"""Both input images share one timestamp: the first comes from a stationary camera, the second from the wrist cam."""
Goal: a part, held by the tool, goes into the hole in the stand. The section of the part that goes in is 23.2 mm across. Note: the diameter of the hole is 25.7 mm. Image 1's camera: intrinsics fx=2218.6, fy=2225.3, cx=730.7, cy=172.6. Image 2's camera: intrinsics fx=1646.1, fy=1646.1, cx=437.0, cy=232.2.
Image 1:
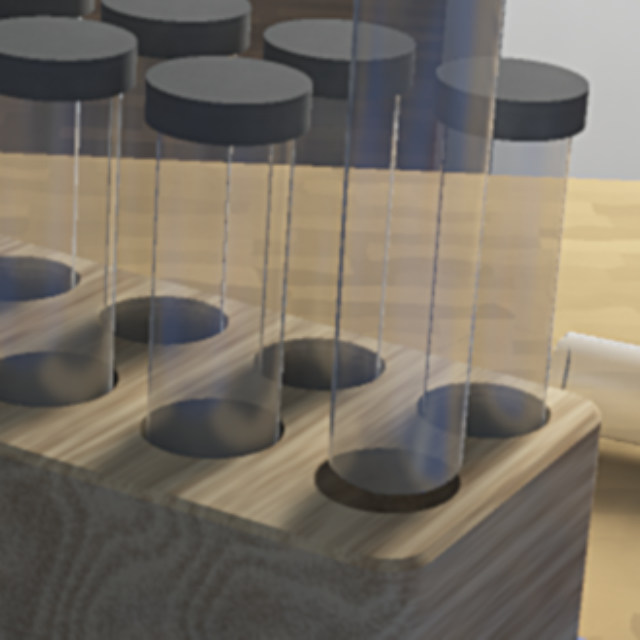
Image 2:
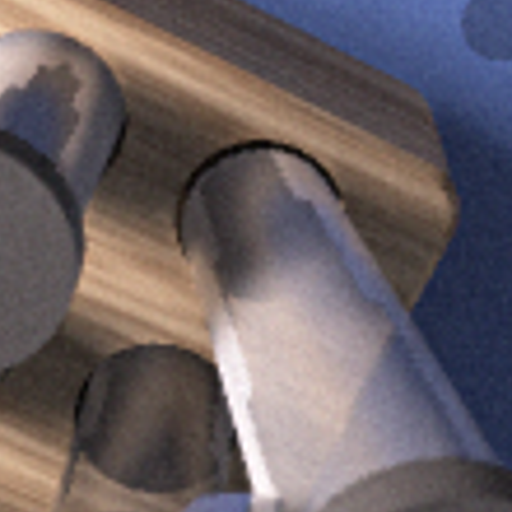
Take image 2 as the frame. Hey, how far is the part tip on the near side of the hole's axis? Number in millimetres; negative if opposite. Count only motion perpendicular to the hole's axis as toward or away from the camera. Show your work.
Image 2: tip at x=259, y=223, hole at x=261, y=222
Image 1: tip at x=395, y=459, hole at x=387, y=479
Let g be the gap along the axis, d the offset away from image 2's camera, and s the offset to the right in image 2
s ≈ -0.2 mm
In image 2 it looks 0.2 mm out along the axis: 0.3 g + 0.95 d = 0.2
In image 1 it looks 3.5 mm out along the axis: 0.9 g + 0.05 d - 0.44 s = 3.5
Solving: g = 3.8 mm, d = -1.0 mm
Final answer: 1.0
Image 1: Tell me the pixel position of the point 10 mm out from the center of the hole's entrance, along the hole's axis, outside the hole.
x=391, y=427
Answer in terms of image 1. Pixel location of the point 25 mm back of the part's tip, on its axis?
x=404, y=337
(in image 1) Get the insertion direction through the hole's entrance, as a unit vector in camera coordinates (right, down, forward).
[-0.12, 0.95, 0.30]
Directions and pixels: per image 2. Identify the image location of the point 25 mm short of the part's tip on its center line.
x=284, y=279
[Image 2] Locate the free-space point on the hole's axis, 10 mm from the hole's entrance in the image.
x=259, y=243
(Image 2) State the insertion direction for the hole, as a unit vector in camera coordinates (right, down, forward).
[-0.08, -0.31, 0.95]
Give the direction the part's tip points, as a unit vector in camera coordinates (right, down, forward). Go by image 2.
[-0.23, -0.30, 0.92]
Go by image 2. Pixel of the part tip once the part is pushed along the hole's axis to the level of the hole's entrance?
x=260, y=215
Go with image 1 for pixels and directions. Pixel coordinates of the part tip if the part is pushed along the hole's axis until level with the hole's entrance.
x=393, y=480
